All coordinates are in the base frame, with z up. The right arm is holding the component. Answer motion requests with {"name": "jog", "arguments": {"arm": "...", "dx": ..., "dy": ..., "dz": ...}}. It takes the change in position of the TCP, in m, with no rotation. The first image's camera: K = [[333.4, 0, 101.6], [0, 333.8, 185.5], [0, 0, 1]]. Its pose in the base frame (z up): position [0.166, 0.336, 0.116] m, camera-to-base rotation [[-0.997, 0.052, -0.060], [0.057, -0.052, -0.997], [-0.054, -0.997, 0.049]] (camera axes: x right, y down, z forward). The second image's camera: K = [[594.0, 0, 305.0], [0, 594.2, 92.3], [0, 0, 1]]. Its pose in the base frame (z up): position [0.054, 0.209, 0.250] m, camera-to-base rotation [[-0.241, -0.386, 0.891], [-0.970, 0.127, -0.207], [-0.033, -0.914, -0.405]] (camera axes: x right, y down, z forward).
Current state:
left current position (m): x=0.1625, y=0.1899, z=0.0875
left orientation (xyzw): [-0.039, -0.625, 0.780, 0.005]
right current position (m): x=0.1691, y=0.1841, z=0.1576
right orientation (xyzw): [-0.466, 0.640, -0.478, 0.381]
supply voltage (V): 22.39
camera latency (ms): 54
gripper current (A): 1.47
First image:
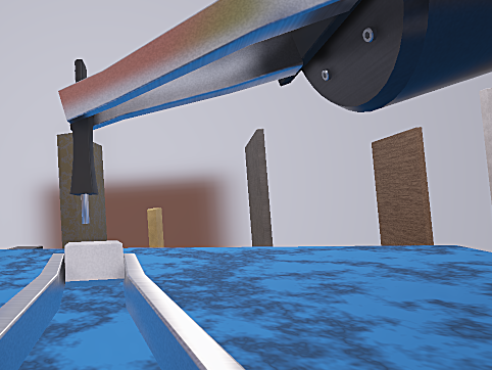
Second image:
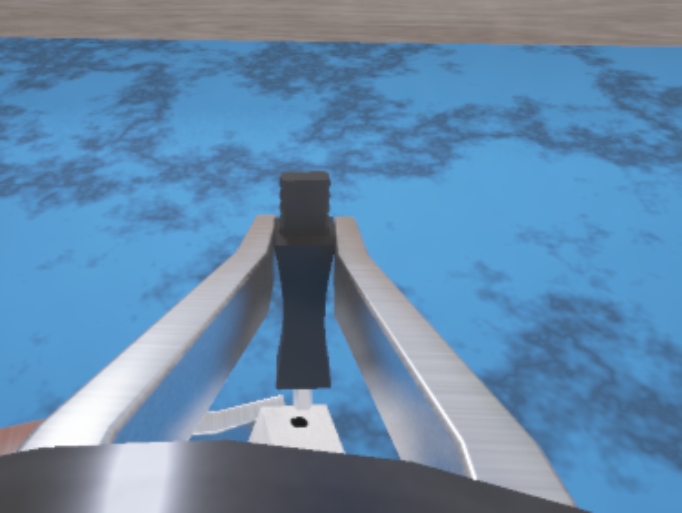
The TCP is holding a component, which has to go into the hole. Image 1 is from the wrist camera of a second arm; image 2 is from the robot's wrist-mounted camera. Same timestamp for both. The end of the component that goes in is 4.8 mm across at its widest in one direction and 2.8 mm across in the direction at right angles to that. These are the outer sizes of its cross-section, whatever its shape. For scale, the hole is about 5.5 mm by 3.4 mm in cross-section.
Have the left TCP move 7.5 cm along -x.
{"name": "jog", "arguments": {"arm": "left", "dx": -0.0750, "dy": 0.0000, "dz": 0.0000}}
